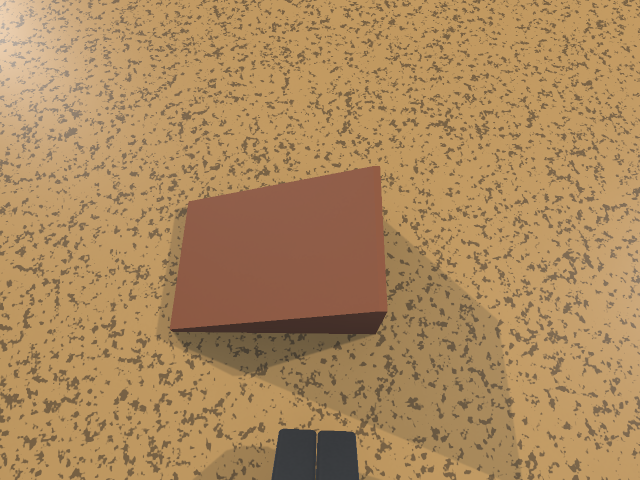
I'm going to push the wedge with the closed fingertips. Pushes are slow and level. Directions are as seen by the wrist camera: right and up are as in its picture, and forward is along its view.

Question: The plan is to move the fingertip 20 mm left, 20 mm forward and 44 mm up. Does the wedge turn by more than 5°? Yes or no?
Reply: Yes
